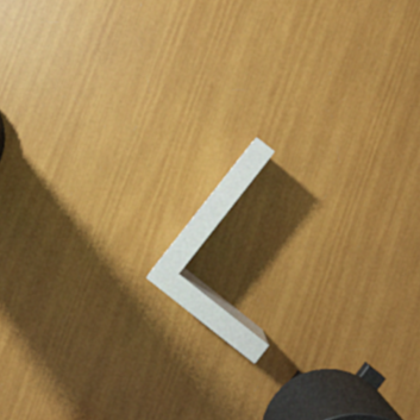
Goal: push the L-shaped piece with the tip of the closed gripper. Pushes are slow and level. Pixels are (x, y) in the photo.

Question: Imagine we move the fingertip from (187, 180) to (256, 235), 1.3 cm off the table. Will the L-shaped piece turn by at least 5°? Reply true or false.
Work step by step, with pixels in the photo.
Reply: In the photo, it goes mostly right.
The center of mass is at (212, 251).
The push's line passes above the center of mass.
Pushing right, above the center of mass, turns it clockwise.
Answer: true
